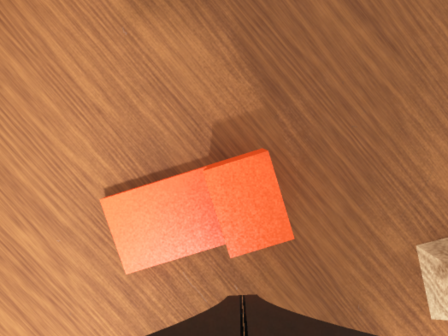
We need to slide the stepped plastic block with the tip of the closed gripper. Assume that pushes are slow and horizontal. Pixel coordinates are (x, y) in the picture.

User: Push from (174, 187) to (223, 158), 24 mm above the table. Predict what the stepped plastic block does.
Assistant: It slides, and turns clockwise by about 20° (seen from above).
